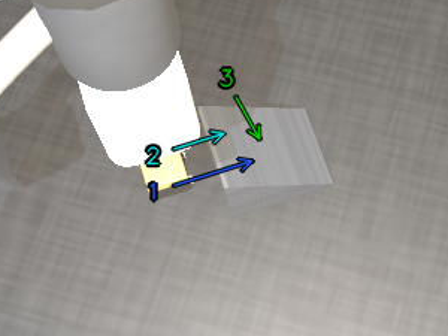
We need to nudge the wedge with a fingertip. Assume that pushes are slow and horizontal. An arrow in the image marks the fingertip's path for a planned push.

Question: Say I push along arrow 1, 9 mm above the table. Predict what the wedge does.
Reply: It slides along with almost no turn.
